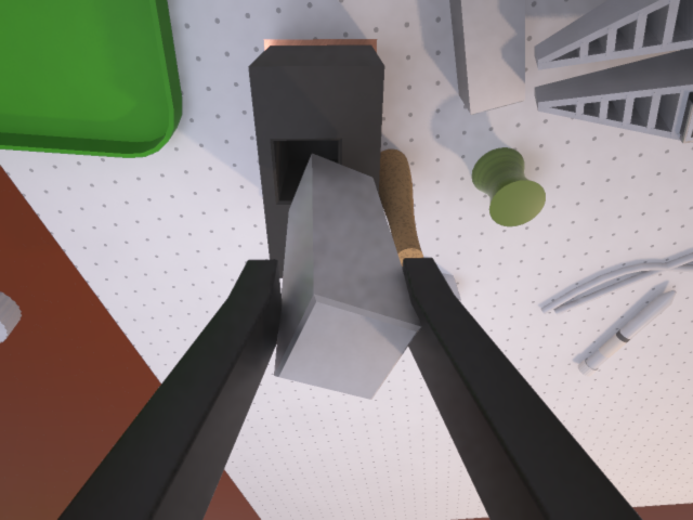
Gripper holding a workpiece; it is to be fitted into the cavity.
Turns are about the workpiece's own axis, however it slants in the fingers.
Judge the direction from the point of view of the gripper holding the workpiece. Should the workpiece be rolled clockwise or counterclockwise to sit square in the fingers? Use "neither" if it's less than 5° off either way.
Counterclockwise
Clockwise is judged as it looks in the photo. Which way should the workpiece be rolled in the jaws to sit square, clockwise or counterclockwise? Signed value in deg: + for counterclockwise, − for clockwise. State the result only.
+23.6
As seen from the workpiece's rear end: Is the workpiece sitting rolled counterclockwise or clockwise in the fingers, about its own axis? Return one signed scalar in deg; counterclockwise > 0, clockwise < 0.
-23.6
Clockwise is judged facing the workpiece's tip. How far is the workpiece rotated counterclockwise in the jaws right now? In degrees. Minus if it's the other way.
+23.6
